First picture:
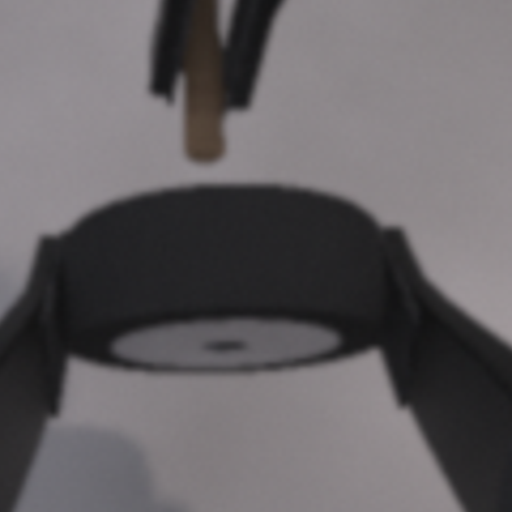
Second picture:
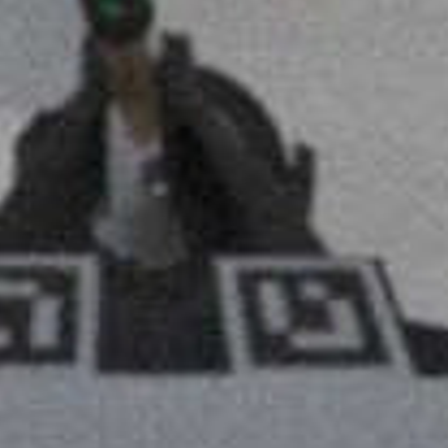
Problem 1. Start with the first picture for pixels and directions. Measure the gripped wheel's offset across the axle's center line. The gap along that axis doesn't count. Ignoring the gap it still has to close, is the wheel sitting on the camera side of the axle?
Yes
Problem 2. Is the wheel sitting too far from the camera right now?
No
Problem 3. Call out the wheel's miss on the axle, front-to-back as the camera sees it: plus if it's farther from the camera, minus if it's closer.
-2.3 mm
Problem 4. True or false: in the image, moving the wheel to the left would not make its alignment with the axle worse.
True
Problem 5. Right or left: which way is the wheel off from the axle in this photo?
It's off to the right.
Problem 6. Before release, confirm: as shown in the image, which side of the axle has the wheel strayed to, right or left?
Right
